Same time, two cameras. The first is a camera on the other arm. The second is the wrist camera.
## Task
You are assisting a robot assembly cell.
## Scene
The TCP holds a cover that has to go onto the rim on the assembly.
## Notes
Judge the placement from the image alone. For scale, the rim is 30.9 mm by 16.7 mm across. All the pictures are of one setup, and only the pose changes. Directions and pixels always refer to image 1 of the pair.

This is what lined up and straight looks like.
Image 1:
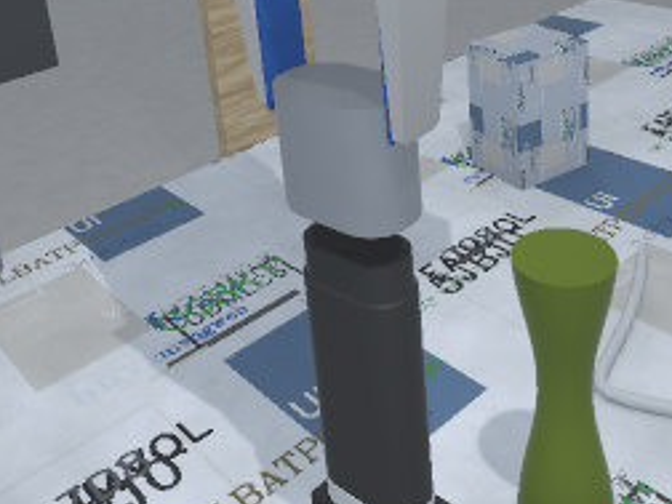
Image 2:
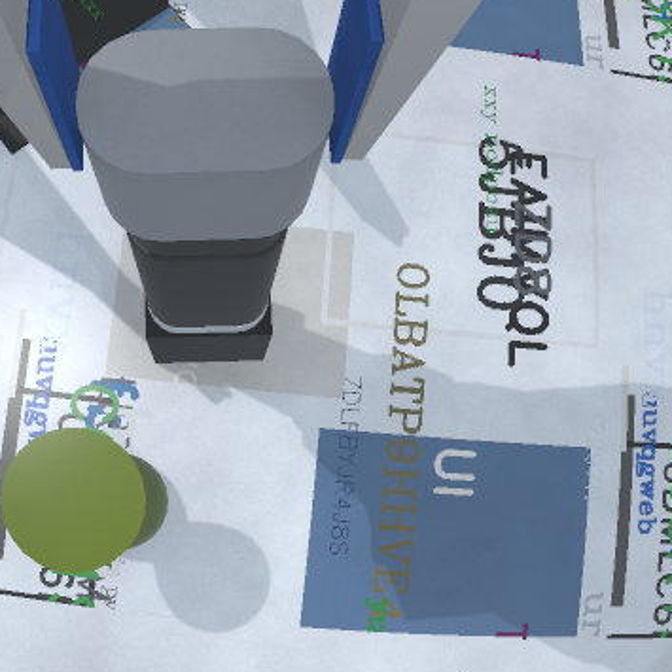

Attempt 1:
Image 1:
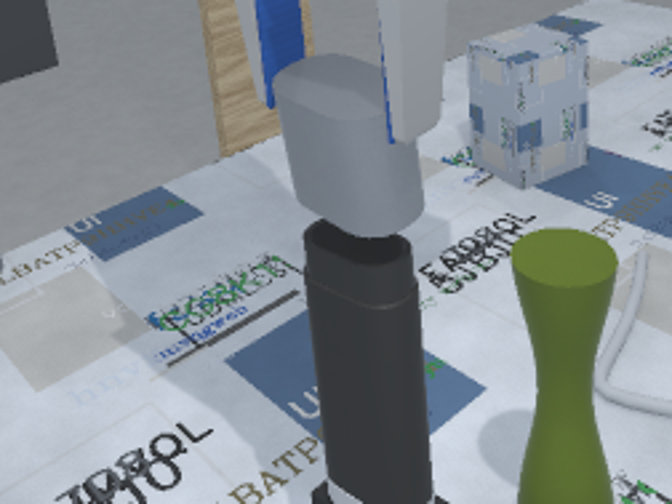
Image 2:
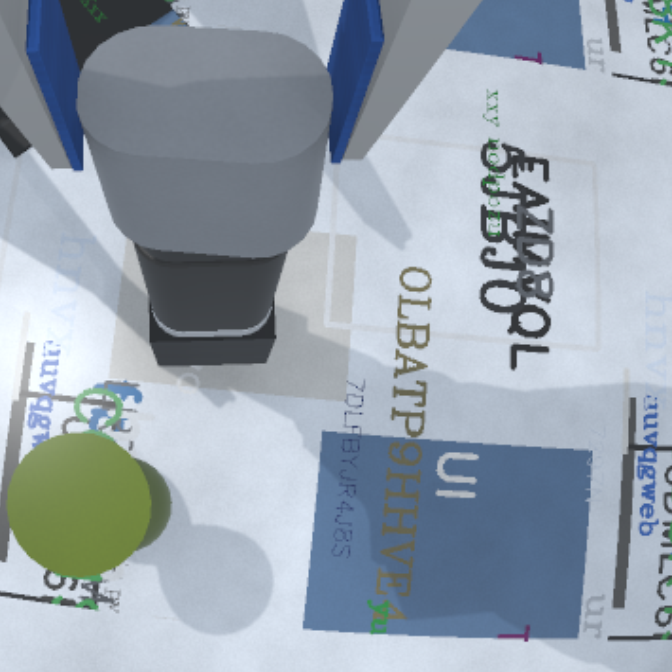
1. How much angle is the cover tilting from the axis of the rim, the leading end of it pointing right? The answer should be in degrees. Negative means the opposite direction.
4
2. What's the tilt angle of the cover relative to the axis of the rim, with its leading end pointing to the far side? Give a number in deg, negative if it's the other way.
7
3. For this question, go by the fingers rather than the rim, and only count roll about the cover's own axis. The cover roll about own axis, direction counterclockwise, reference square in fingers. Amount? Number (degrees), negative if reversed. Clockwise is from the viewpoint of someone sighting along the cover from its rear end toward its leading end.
-8
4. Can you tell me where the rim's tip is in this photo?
(356,240)

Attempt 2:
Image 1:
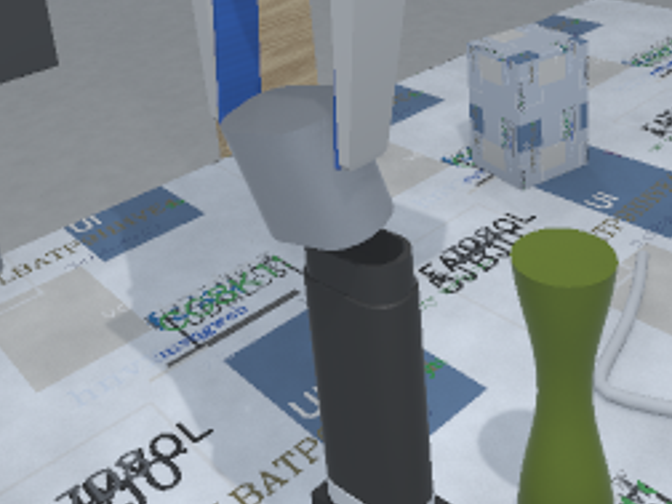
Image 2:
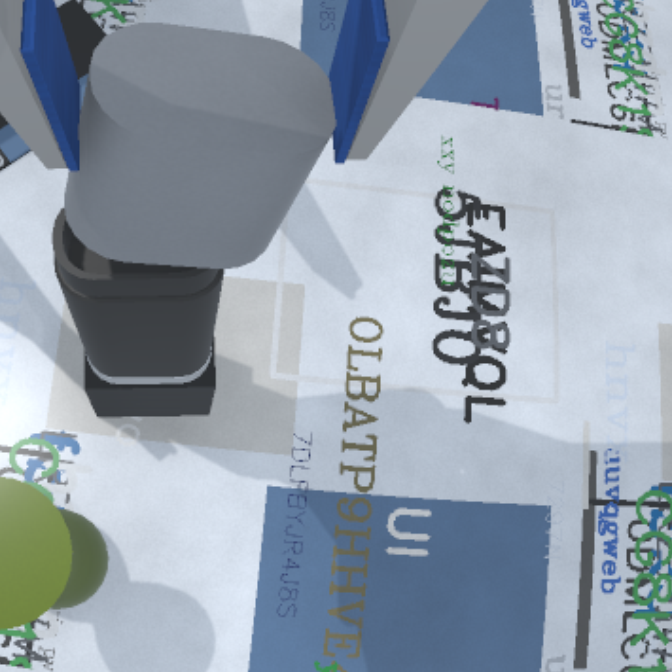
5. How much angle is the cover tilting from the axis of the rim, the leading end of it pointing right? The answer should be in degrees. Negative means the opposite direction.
16
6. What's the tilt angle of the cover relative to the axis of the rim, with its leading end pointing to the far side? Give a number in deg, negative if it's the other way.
-1
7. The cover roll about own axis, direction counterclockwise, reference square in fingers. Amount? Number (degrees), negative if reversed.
2
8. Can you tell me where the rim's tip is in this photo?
(356,240)

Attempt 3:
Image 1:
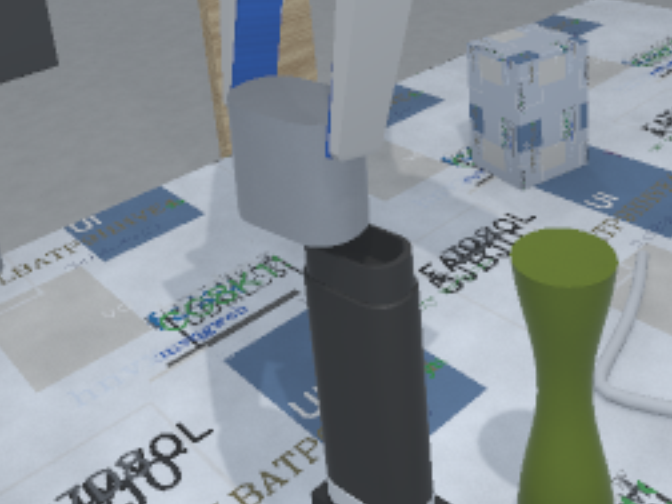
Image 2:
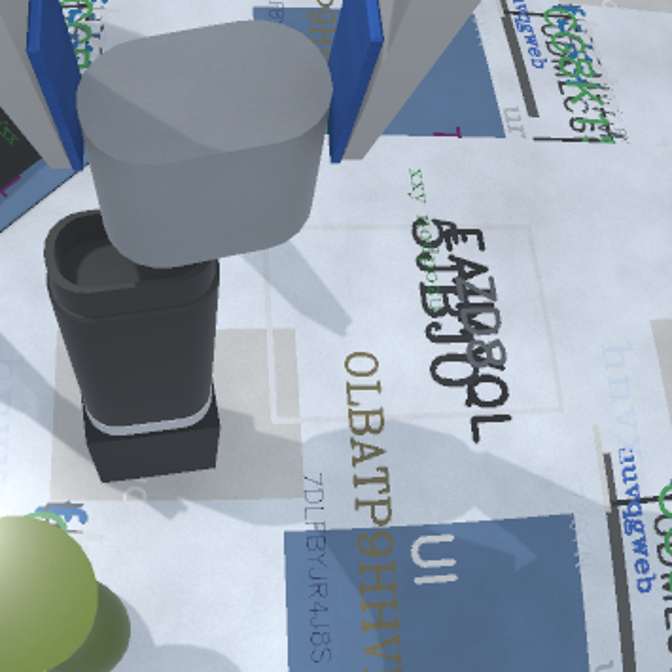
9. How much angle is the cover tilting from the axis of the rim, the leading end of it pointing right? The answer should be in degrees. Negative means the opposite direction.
-2
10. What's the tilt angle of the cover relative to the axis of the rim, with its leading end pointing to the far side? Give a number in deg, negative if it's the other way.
1
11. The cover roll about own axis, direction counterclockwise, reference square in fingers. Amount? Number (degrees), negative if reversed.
10
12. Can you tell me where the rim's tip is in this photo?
(356,240)

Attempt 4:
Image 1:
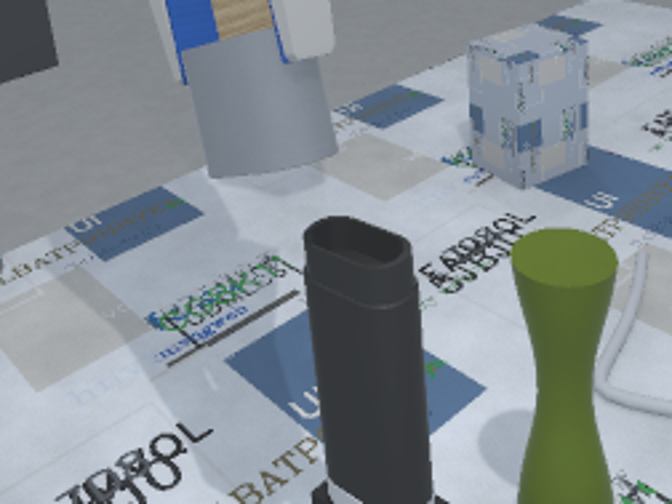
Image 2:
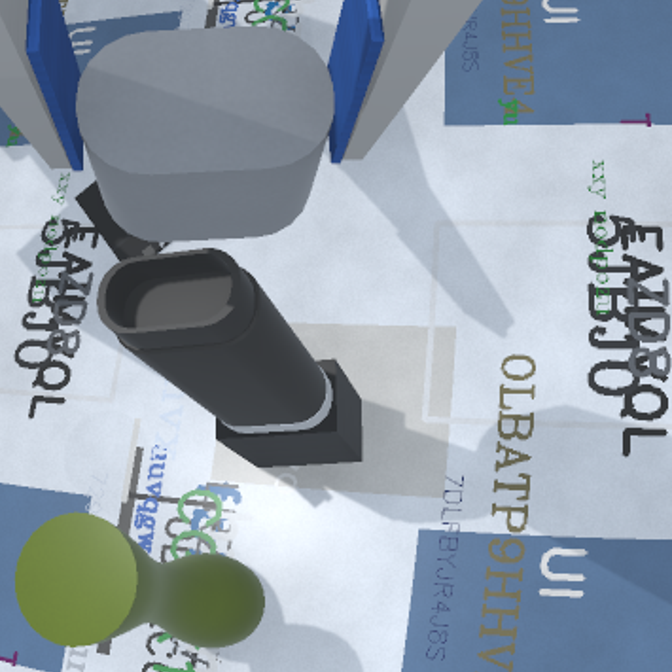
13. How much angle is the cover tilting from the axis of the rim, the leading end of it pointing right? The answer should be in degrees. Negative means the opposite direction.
7
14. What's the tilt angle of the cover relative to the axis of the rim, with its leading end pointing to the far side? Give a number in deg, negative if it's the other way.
-20
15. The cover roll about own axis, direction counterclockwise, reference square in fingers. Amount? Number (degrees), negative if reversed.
1
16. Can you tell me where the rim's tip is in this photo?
(356,240)
